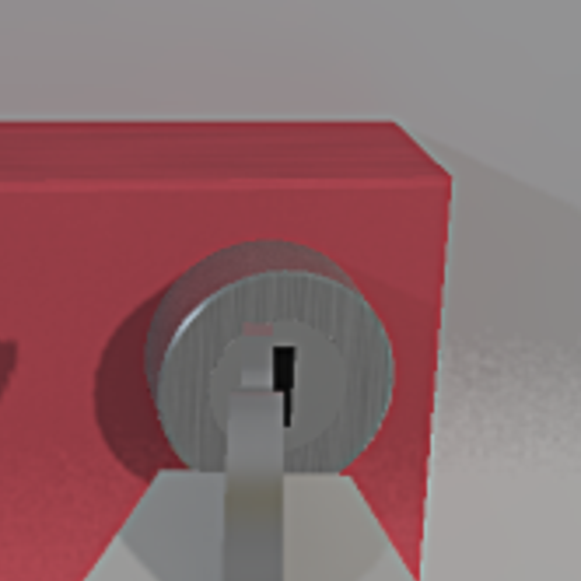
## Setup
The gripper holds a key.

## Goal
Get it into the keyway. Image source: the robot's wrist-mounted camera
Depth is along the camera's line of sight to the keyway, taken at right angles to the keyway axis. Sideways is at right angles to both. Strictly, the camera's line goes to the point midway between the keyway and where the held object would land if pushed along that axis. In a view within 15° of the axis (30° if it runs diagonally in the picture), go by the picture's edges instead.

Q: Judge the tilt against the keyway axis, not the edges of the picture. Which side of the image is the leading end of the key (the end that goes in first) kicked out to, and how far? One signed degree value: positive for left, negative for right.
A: -15°

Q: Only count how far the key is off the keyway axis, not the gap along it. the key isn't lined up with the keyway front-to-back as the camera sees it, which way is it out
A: forward, toward the camera

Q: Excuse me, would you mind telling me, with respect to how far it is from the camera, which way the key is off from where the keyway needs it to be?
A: Too near the camera

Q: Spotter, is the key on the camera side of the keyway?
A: Yes

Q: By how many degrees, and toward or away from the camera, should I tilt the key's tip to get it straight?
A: 2 degrees, away from the camera.

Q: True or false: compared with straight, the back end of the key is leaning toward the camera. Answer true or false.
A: false

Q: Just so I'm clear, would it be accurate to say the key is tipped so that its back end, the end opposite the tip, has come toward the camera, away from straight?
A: No
